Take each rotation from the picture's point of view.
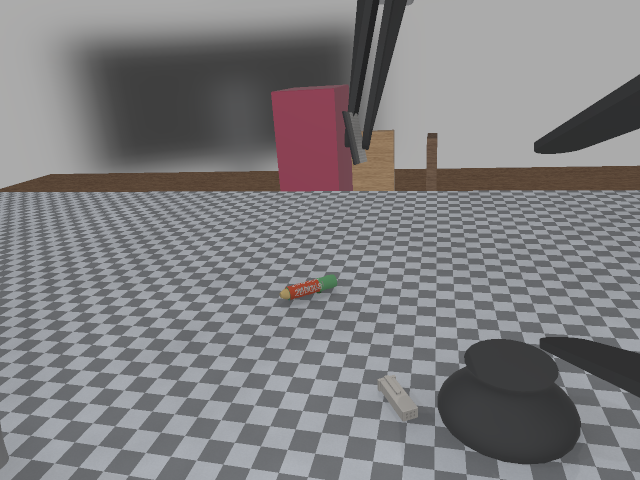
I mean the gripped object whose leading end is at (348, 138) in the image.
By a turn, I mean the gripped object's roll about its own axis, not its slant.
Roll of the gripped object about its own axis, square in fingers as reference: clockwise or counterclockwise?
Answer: Counterclockwise
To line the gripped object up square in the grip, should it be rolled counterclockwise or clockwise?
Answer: Clockwise
